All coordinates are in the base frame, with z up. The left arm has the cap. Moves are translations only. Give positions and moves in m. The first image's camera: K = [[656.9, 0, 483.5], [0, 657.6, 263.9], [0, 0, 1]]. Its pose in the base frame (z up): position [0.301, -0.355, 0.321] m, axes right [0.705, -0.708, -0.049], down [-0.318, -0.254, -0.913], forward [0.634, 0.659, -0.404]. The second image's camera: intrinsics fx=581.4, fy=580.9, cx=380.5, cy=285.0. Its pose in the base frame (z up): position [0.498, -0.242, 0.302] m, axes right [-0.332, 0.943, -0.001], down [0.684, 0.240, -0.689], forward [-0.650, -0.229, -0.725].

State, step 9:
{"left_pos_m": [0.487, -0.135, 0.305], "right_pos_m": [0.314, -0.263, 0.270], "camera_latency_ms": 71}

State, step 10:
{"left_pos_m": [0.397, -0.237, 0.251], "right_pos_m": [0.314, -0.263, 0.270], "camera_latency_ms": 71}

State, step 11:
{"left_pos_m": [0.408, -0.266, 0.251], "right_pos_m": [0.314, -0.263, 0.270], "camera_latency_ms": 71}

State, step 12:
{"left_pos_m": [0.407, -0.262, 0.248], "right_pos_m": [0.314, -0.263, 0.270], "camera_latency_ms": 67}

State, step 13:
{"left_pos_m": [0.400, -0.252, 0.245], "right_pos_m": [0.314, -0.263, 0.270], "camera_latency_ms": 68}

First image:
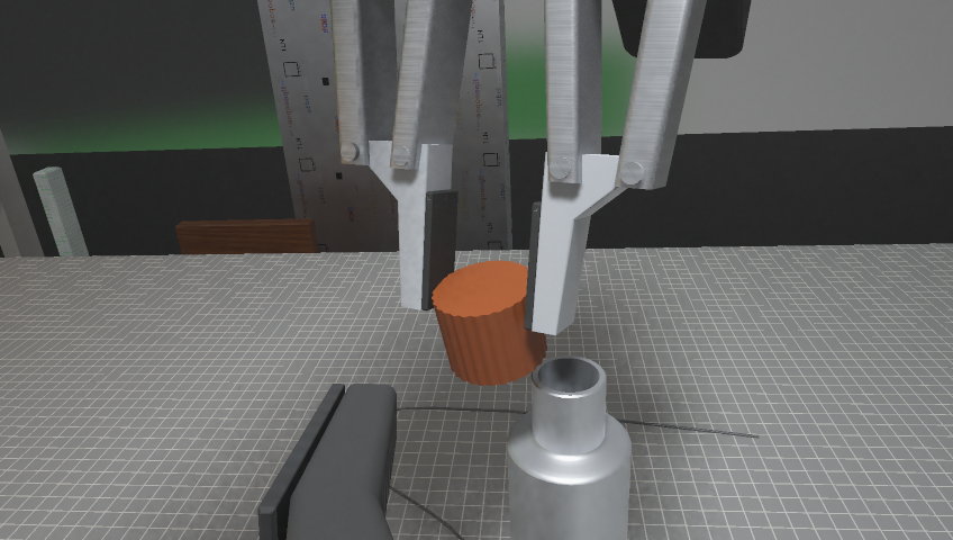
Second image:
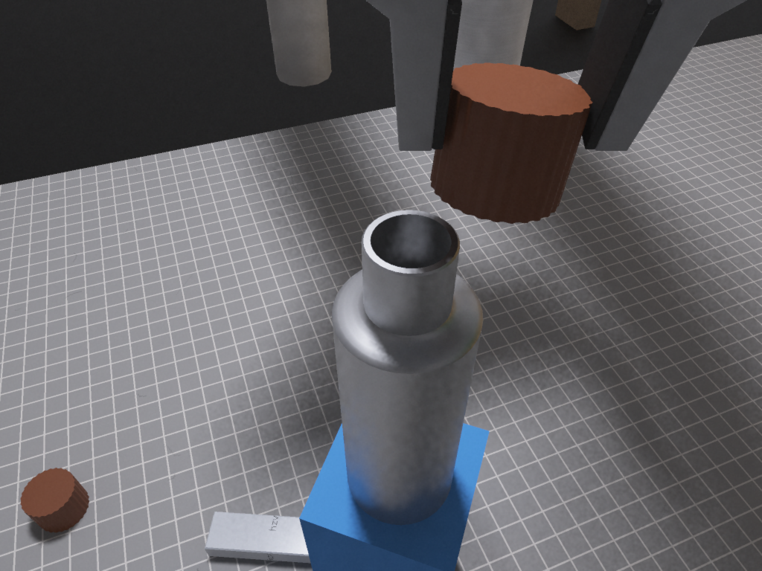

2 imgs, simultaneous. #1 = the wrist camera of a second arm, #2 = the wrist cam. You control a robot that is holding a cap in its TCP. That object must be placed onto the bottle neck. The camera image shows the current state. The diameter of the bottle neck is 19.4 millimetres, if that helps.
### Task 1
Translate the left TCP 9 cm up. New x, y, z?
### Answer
[0.400, -0.252, 0.335]
